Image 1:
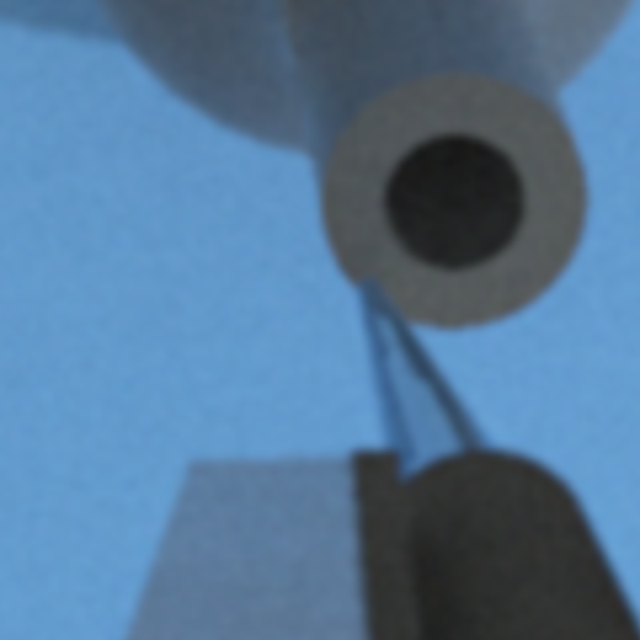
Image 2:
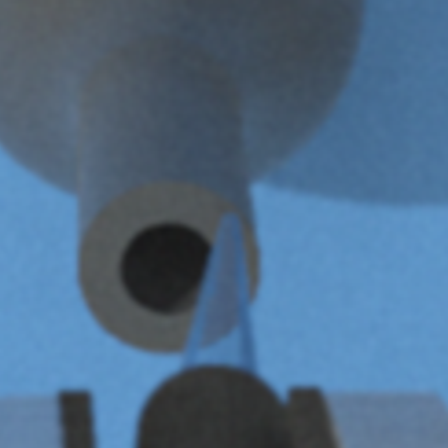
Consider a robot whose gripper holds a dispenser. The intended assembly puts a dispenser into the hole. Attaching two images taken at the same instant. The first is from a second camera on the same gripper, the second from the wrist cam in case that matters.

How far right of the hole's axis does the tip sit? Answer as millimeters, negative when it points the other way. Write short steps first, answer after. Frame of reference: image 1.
Tip at (368, 289), hole at (454, 202)
Gap along the axis ≈ 1.1 mm
Pushed straight in, it lands at (367, 281)
Its miss has a component of 102.4 px left
Scale that way ≈ 21.48 px/mm
Offset = 102.4 / 21.48 = 4.8 mm
Answer: -4.8
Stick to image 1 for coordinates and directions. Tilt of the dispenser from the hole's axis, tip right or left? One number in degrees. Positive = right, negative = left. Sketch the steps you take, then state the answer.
Tip at (368, 289)
30 mm back along its center line: (456, 497)
If it were straight, that would be at (412, 513)
The difference has a component of 46.6 px right
At about 24.43 px/mm, that's 46.6 / 24.43 = 1.9 mm
Its tail end leans asin(1.9 / 30) = 4° that way, so its tip points left
Answer: -4
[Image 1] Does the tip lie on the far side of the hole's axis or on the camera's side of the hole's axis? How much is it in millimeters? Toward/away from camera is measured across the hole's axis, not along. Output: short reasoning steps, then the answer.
Image 1: tip at (368, 289), hole at (454, 202)
Image 2: tip at (230, 221), hole at (168, 268)
Let g be the gap along the axis, d the offset away from image 1's camera, and s the offset to the right in image 1
s ≈ -4.8 mm
In image 1 it looks 2.9 mm out along the axis: 0.3 g + 0.95 d + 0.03 s = 2.9
In image 2 it looks -3.0 mm out along the axis: 0.33 g - 0.94 d + 0.14 s = -3.0
Solving: g = 1.1 mm, d = 2.9 mm
Answer: 2.9 mm to the far side
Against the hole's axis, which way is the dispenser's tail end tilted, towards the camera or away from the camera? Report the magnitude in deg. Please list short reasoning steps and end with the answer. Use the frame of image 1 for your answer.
Tip at (368, 289)
30 mm back along its center line: (456, 497)
If it were straight, that would be at (412, 513)
The difference has a component of 5.6 px towards the camera
At about 22.87 px/mm, that's 5.6 / 22.87 = 0.2 mm
Its tail end leans asin(0.2 / 30) = 0° that way
Answer: 0°
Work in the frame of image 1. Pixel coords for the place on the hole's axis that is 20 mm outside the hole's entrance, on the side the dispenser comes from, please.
(489, 338)
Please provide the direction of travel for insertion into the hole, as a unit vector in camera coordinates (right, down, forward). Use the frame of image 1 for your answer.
[0.00, -0.30, 0.95]
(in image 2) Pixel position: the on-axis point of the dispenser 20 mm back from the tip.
(222, 328)
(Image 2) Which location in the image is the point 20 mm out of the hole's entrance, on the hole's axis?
(175, 373)
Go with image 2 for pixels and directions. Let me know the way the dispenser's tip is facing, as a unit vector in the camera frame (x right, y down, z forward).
[0.12, -0.34, 0.93]
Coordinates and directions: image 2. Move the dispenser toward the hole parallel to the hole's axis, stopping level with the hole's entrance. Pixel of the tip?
(229, 215)
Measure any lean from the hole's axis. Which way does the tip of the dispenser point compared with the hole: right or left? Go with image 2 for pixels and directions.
Right
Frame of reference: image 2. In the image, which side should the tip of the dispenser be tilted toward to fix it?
Left
